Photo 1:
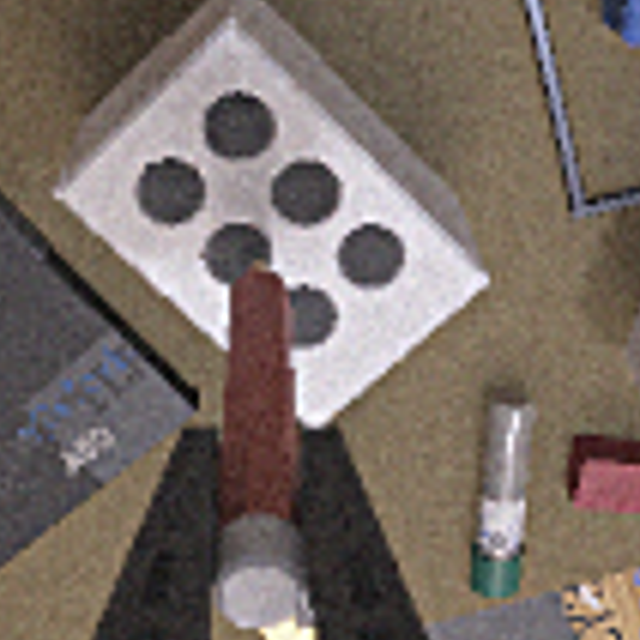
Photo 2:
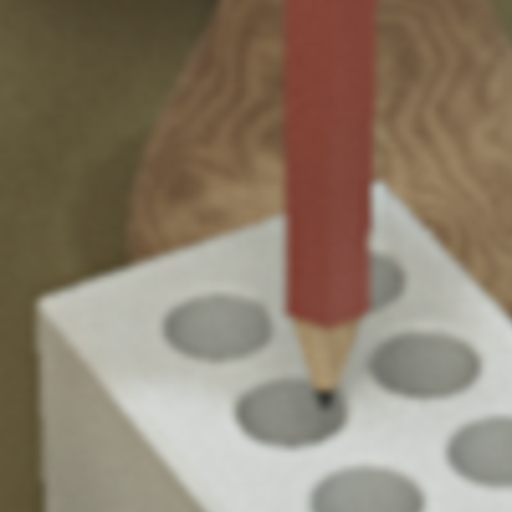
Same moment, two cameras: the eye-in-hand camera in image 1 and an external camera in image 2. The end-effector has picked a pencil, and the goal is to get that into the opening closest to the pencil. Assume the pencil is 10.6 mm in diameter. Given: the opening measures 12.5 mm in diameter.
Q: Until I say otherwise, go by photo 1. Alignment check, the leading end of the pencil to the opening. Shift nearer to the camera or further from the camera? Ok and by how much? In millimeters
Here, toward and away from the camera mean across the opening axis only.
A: nearer, 0.6 mm

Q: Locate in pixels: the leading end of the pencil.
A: (260, 262)

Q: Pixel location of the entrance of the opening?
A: (237, 255)

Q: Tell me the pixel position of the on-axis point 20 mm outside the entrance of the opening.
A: (236, 299)

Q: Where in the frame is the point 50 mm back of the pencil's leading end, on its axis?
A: (260, 388)

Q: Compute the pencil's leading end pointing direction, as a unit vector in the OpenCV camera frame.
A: [0.00, -0.44, 0.90]

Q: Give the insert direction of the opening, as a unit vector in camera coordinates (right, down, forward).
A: [0.00, -0.44, 0.90]

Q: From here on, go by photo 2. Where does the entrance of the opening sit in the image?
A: (291, 409)

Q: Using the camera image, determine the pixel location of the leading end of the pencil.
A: (325, 407)

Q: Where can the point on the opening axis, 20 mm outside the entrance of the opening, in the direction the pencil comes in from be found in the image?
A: (292, 266)

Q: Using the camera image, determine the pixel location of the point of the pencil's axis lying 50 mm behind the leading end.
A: (330, 33)

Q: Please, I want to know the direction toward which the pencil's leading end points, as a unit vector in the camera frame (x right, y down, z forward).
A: [0.05, 0.70, 0.71]

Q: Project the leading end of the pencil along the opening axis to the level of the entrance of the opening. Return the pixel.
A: (325, 419)

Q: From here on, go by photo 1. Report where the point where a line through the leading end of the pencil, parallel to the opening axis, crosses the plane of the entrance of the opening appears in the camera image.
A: (260, 259)
